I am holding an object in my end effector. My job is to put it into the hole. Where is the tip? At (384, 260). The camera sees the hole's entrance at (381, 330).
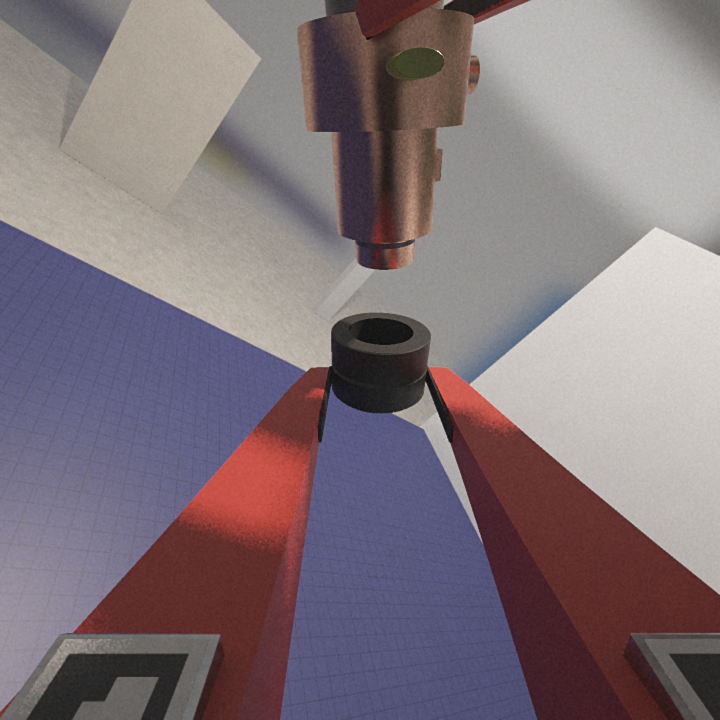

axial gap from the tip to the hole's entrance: 22 mm
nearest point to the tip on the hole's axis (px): (384, 267)
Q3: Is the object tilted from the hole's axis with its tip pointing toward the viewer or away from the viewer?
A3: away
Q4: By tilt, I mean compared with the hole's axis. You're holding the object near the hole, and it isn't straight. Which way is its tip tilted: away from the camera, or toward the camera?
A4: away
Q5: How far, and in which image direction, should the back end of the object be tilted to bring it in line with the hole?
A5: 3° to the right
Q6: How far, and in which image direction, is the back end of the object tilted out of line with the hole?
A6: 3° to the left
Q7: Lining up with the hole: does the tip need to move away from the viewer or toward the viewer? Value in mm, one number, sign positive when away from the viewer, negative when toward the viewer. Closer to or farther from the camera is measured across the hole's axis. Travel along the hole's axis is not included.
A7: -9
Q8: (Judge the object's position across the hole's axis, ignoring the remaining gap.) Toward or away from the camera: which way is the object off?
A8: Away from the camera
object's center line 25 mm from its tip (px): (384, 180)
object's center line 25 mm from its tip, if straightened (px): (389, 179)
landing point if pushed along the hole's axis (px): (381, 320)
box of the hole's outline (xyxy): [348, 318, 413, 344]
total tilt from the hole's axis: 6°
